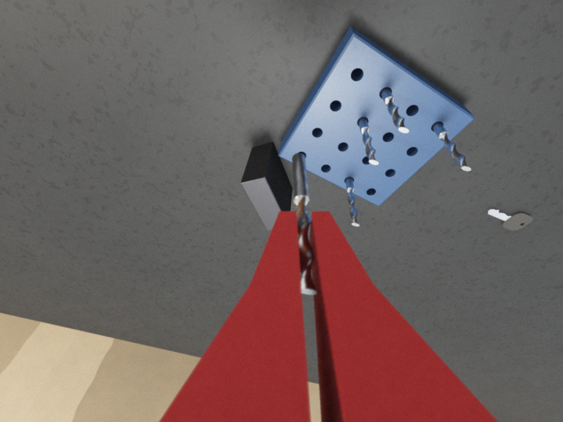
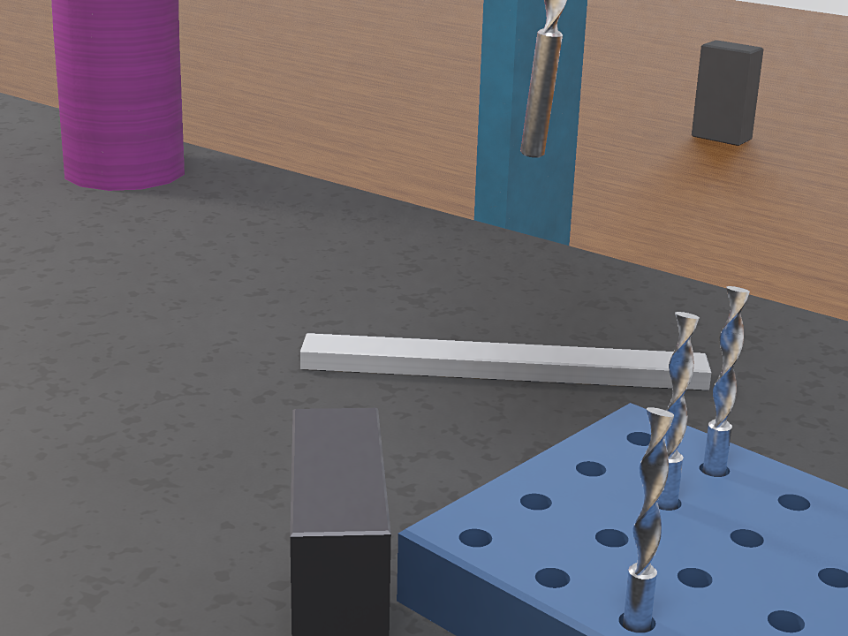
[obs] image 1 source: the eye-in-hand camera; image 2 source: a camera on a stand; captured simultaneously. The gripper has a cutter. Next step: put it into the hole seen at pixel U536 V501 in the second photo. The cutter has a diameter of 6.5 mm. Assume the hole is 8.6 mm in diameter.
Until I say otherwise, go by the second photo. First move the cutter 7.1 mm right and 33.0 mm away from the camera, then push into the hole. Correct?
No. That move goes the wrong way. Swing the cutter's back end 5° left, pivoting on its leading end. Shift the cutter 7.1 mm right and 33.0 mm toward the camera. Then slide it straight in.
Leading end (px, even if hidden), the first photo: [298, 157]
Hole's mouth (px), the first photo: [317, 132]
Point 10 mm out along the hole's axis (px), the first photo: [317, 138]
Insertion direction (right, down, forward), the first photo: [0.08, -0.68, 0.73]
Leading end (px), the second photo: [532, 154]
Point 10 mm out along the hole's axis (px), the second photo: [538, 469]
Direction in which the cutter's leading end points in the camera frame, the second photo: [-0.11, 0.91, 0.41]
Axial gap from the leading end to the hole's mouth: 87.4 mm
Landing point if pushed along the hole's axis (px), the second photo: [514, 441]
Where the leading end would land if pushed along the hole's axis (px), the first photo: [304, 92]
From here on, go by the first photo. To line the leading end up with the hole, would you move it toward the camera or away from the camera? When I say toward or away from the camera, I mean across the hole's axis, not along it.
Away
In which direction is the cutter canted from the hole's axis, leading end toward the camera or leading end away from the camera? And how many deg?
0°
